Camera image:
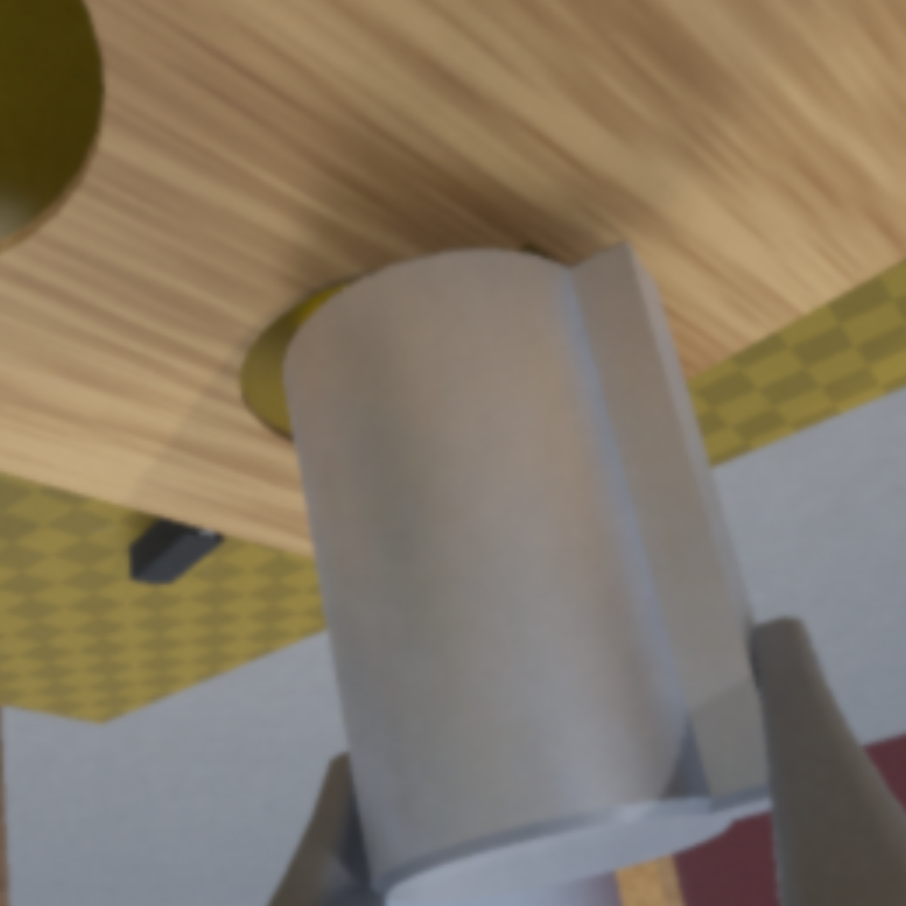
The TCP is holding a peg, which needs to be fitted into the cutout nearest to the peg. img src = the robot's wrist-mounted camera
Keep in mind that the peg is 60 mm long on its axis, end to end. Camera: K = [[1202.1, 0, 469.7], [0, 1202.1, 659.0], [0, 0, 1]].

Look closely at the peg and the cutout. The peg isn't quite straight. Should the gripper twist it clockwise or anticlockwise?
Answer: anticlockwise
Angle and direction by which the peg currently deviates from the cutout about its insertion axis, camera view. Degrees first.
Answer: 13.6° clockwise
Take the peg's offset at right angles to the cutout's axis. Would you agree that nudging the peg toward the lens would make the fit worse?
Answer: Yes
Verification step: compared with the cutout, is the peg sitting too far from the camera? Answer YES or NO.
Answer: NO
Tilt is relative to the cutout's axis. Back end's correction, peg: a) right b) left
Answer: b
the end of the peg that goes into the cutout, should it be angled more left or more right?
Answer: right
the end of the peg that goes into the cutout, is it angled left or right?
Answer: left
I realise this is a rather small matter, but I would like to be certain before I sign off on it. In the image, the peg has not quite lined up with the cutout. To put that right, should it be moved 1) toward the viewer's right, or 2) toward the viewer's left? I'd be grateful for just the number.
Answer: 2
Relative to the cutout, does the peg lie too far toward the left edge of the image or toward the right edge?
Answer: It lies too far toward the right edge.
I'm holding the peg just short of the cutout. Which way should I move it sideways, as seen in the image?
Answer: Left.
